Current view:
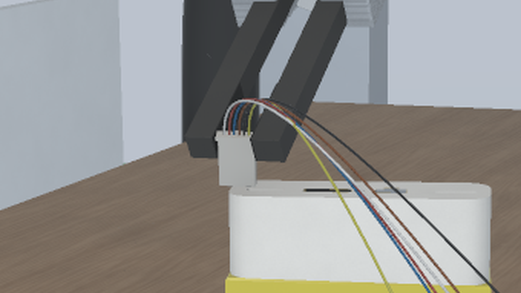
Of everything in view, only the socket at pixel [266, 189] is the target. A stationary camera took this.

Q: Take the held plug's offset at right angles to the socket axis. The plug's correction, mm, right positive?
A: 11.4 mm

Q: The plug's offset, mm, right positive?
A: -11.4 mm

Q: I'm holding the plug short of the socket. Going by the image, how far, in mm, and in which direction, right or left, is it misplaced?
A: 11.4 mm, left

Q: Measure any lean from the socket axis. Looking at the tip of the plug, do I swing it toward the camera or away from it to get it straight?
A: Toward

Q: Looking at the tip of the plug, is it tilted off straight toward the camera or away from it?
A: Away

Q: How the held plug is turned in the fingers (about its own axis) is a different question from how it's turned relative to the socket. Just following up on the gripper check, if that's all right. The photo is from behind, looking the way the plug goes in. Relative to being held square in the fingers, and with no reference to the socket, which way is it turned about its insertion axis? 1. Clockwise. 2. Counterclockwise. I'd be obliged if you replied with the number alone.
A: 2
